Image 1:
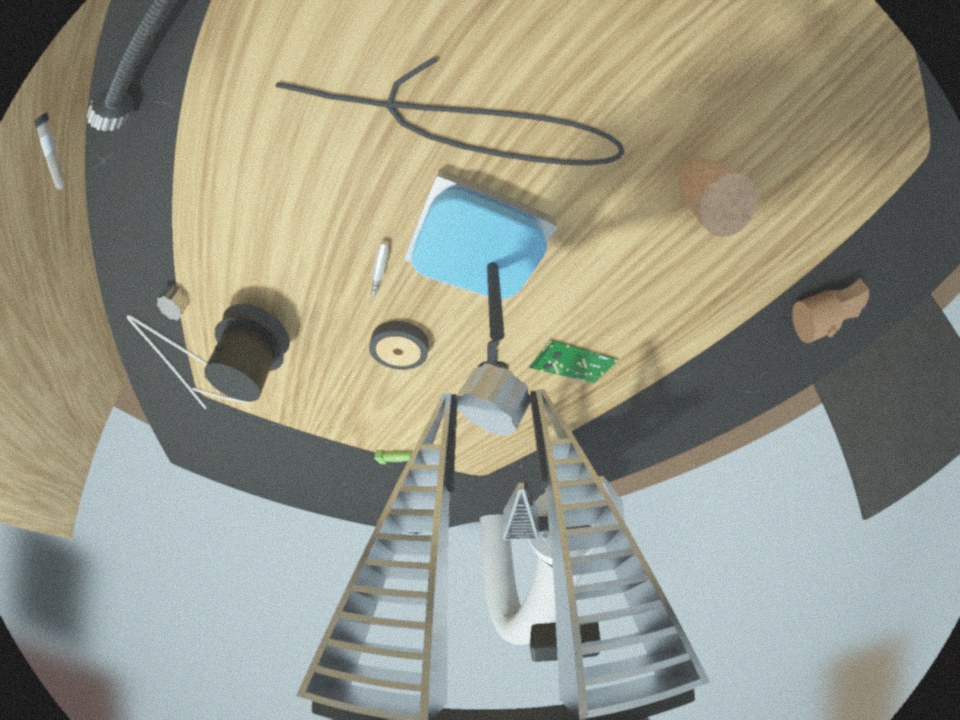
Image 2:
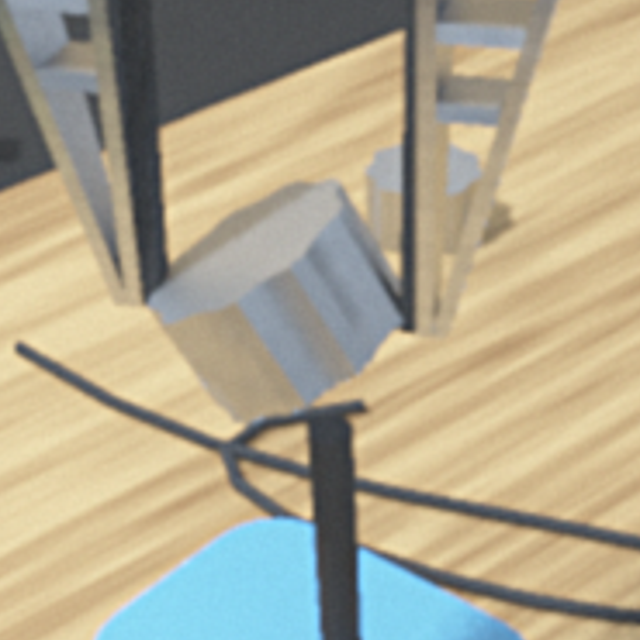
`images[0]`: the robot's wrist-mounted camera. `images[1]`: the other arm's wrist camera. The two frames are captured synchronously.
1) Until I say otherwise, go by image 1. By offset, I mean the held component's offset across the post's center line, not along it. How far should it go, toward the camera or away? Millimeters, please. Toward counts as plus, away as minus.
+9.4 mm
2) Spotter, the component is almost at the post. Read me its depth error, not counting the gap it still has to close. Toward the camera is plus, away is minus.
-9.4 mm
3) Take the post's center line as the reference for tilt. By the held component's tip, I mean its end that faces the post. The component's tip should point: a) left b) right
a
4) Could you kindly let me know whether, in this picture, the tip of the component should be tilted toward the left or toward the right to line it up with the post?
The tip should be tilted toward the left.
